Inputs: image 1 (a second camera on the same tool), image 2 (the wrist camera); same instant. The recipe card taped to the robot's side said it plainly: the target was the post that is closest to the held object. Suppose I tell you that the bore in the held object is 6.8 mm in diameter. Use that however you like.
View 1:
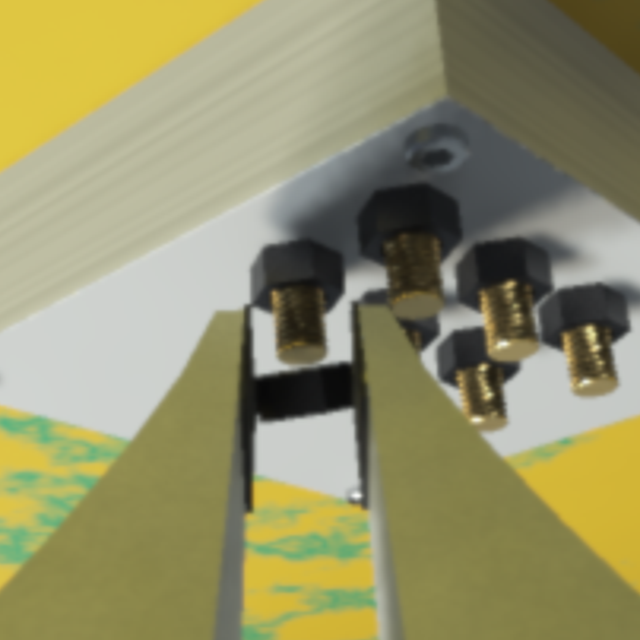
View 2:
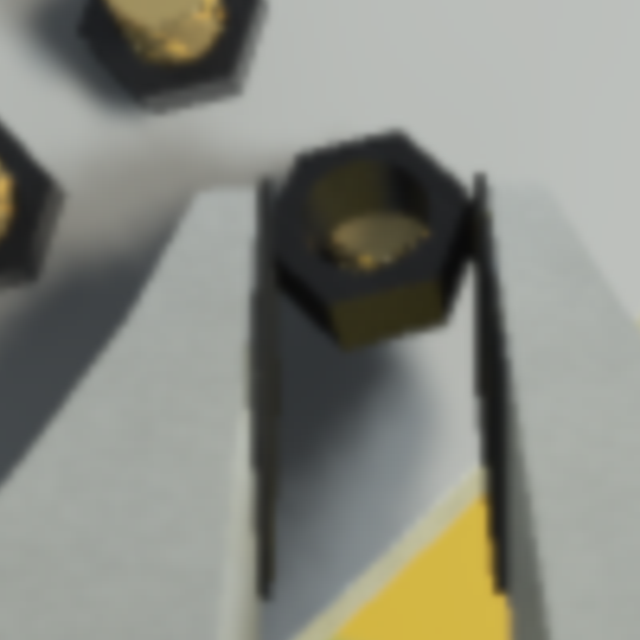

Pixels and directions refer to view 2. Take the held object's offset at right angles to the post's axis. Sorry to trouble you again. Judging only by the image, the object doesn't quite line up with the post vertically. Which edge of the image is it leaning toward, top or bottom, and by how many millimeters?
Bottom, 3.8 mm

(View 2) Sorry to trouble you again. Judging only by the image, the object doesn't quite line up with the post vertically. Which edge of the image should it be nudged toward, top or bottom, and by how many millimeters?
Top, 3.8 mm

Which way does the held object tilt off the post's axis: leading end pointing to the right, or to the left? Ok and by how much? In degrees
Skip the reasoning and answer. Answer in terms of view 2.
right, 6°

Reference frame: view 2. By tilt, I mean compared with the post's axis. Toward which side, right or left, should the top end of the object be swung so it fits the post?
right

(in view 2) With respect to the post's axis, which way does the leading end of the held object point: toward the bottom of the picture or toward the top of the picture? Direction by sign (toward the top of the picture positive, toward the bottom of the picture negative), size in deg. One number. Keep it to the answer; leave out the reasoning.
-23

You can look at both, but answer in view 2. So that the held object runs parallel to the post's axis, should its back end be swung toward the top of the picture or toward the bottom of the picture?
down
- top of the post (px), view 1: [302, 356]
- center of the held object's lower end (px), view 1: [300, 368]
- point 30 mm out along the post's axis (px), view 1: [319, 627]
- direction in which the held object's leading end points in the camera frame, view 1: [-0.16, -0.99, 0.04]
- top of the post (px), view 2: [374, 206]
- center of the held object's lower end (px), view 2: [379, 266]
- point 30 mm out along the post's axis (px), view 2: [349, 79]
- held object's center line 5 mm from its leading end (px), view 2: [365, 215]
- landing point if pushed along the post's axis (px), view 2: [381, 275]
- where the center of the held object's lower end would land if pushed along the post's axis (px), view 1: [299, 342]
